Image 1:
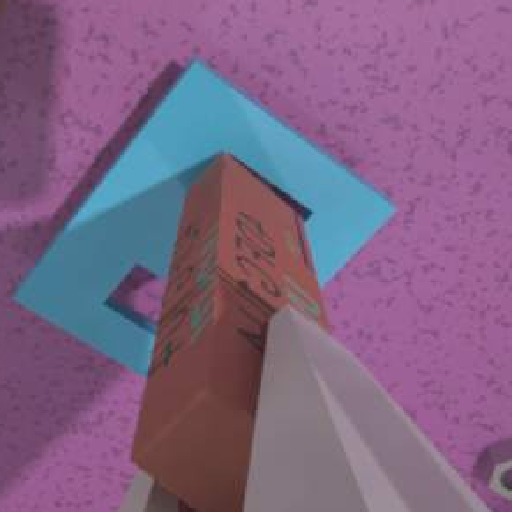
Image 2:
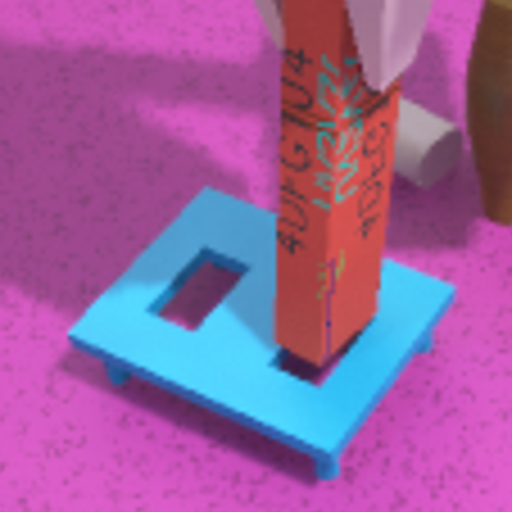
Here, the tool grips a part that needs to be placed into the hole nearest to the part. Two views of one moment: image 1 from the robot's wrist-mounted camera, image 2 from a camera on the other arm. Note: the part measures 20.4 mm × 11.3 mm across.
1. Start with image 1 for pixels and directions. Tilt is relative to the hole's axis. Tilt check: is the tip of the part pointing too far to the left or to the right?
right
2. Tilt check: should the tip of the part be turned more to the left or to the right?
left
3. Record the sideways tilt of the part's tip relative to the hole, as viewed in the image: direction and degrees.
Right, 2°
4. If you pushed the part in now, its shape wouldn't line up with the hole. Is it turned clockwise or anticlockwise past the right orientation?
It's turned clockwise past it.
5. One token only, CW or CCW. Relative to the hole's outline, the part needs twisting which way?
CCW
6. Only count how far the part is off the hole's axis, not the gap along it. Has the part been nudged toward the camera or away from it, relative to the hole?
Toward it
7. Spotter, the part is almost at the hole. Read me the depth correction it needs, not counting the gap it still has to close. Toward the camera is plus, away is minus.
-1.5 mm
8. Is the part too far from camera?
No
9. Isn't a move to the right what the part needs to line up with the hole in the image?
Yes
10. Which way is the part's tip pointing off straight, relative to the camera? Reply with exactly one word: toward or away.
away
